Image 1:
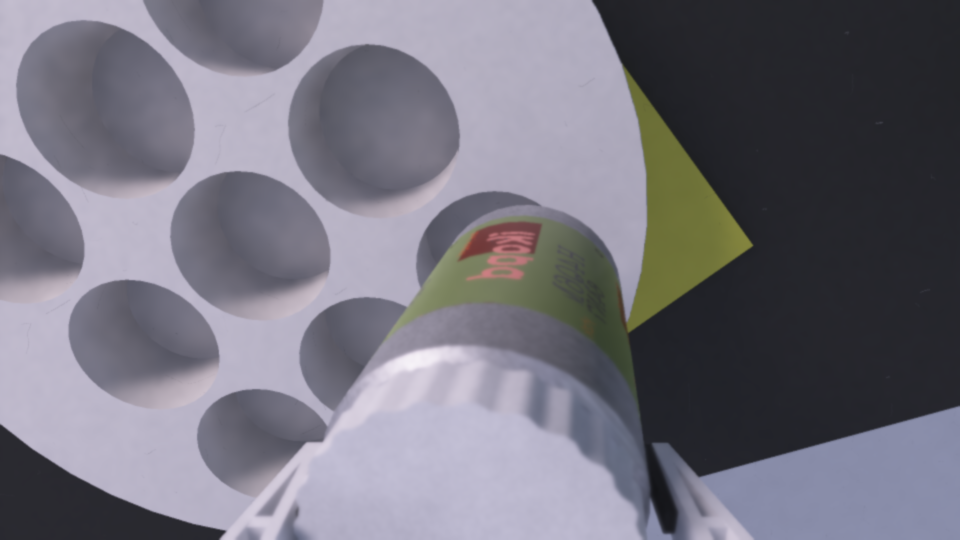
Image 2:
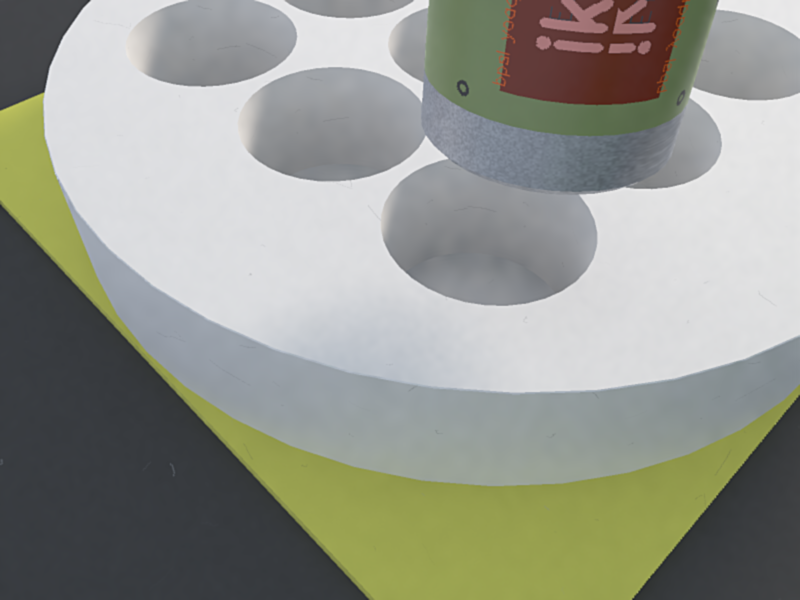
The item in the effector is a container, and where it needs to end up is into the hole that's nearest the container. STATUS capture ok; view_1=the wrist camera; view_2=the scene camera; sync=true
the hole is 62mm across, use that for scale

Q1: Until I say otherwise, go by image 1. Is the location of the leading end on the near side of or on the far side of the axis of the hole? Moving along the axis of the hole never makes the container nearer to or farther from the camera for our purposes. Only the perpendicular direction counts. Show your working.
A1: Image 1: leading end at (528, 291), hole at (494, 267)
Image 2: leading end at (543, 132), hole at (488, 223)
Let g be the gap along the axis, d the offset away from image 1's camera, and s the offset to the right in image 1
s ≈ 11.5 mm
In image 1 it looks 8.2 mm out along the axis: 0.37 g + 0.93 d - 0.06 s = 8.2
In image 2 it looks 23.2 mm out along the axis: 0.73 g - 0.23 d - 0.64 s = 23.2
Solving: g = 39.9 mm, d = -6.3 mm
=> near side

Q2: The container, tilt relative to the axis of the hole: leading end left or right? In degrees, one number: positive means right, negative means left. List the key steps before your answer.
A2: Leading end at (528, 291)
50 mm back along its center line: (510, 365)
If it were straight, that would be at (541, 373)
The difference has a component of 30.3 px left
At about 3.99 px/mm, that's 30.3 / 3.99 = 7.6 mm
Its rear end leans asin(7.6 / 50) = 9° that way, so its leading end points right
=> 9

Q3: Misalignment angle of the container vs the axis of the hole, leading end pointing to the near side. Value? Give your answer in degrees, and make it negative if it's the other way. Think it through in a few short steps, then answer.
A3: If it were straight, the container would be seen about 25° from end-on
It's seen about 23° from end-on
Its rear end leans 25 - 23 = 2° to the near side, so its leading end points to the far side
=> -2

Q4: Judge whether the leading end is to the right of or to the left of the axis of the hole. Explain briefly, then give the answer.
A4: Leading end at (528, 291), hole at (494, 267)
Gap along the axis ≈ 39.6 mm
Pushed straight in, it lands at (522, 249)
Its miss has a component of 29.2 px right
Scale that way ≈ 2.55 px/mm
Offset = 29.2 / 2.55 = 11.5 mm
=> right
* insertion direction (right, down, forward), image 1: [0.00, -0.39, 0.92]
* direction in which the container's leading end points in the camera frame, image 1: [0.16, -0.35, 0.92]
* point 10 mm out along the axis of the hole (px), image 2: (492, 197)
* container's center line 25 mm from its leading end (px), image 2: (562, 28)
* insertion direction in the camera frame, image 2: [-0.02, 0.66, 0.76]
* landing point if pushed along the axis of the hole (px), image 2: (520, 249)

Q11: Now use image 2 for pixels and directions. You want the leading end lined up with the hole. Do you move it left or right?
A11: left

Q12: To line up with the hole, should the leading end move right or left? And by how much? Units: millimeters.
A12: left, 10.1 mm

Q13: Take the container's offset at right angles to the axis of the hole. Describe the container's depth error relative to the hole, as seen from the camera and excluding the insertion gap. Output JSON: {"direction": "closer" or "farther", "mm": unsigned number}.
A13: {"direction": "closer", "mm": 8.3}

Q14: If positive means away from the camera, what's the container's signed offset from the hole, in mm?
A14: -8.3 mm
